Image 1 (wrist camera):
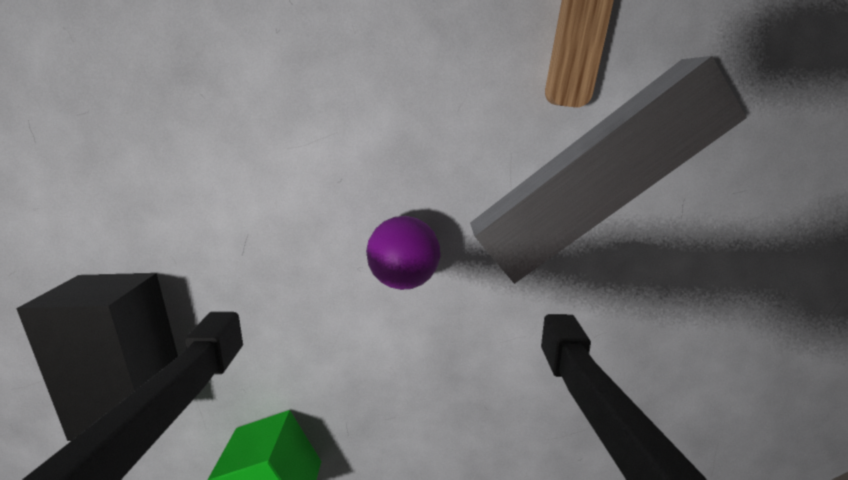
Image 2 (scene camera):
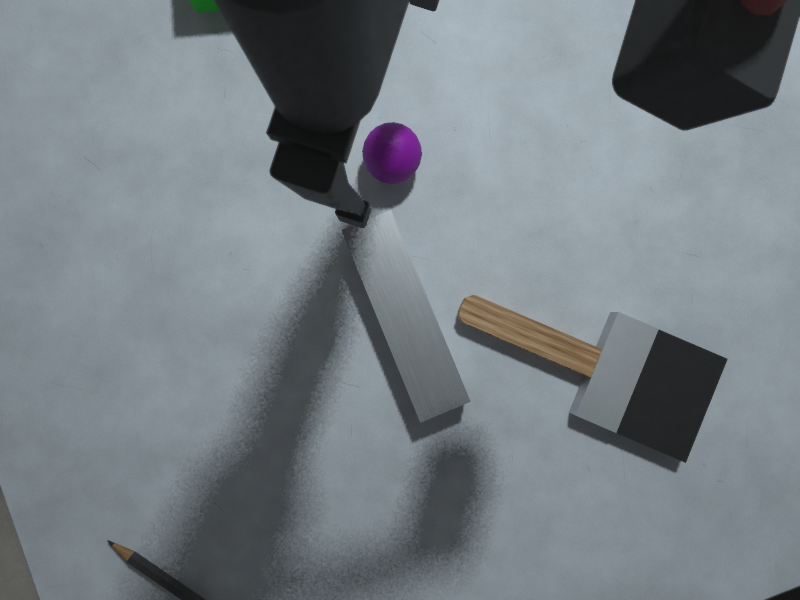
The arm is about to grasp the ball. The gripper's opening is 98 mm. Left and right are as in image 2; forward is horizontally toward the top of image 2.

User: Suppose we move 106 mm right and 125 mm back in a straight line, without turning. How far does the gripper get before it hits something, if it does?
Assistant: All the way
